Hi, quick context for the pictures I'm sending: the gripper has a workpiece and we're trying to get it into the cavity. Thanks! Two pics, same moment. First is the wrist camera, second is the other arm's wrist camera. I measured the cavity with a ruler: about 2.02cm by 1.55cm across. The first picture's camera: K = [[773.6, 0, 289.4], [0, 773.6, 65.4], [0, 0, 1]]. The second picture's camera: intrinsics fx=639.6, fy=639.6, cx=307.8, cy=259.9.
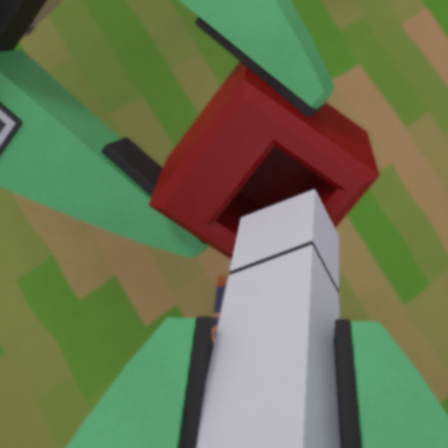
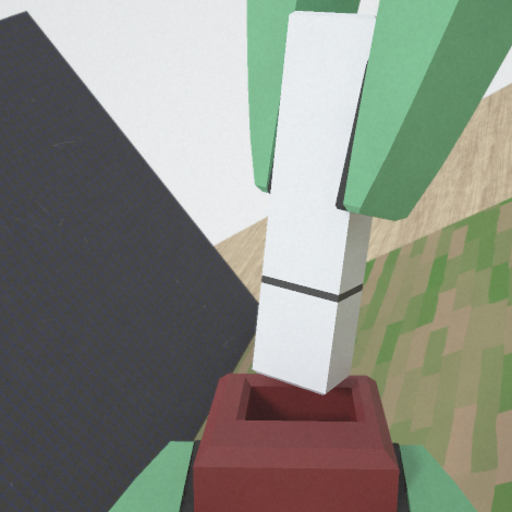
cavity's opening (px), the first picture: (275, 208)
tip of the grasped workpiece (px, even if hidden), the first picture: (289, 224)
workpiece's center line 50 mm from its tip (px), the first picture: (270, 423)
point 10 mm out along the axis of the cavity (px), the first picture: (275, 232)
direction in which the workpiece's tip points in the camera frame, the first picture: [0.05, -0.34, 0.94]
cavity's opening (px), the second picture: (301, 397)
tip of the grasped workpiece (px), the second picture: (301, 375)
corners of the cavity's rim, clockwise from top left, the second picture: (251, 379), (351, 381), (357, 418), (244, 416)
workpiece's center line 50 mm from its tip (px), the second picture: (333, 112)
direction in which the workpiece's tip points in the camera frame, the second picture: [-0.12, 0.96, 0.24]
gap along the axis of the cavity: 3 mm
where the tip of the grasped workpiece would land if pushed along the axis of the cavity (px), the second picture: (301, 389)
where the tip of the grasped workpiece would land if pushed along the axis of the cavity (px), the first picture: (289, 217)

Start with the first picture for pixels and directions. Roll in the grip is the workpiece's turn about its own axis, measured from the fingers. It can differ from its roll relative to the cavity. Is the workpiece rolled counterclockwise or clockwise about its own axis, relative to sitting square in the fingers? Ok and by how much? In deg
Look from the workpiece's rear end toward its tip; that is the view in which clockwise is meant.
counterclockwise, 27°

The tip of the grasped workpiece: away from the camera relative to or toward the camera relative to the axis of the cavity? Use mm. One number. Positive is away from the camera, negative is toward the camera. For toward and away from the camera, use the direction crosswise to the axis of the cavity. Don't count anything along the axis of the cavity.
2

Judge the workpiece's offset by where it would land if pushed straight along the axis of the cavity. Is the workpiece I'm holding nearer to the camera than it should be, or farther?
It's farther than it should be.

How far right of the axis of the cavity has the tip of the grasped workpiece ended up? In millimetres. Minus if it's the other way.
3

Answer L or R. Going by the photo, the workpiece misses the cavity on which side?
R

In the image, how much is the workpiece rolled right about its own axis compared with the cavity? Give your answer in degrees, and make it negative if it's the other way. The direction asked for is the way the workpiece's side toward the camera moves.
28

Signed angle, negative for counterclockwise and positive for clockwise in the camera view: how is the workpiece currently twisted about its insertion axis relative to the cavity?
28°

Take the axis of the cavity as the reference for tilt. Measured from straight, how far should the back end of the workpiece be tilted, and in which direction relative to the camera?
5°, toward the camera

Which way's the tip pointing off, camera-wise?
Toward the camera.
